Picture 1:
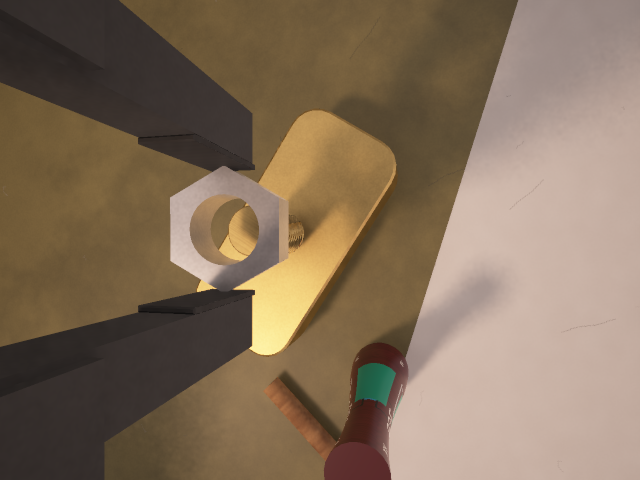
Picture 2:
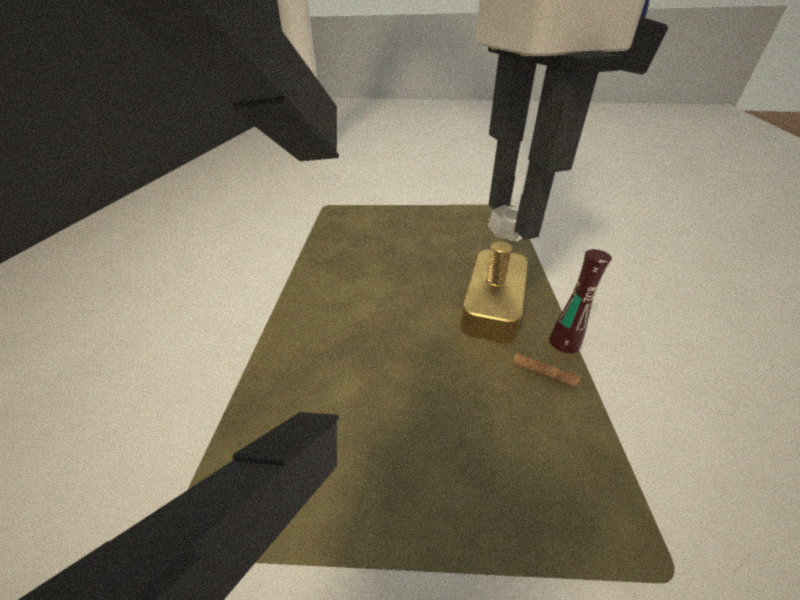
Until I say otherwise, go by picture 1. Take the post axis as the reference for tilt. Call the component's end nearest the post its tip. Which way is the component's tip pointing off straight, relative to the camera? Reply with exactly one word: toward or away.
away
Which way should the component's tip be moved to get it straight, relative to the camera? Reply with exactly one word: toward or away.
toward
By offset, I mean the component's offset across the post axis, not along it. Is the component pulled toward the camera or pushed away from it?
pulled
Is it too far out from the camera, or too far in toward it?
Too far in toward the camera, 2.3 mm.
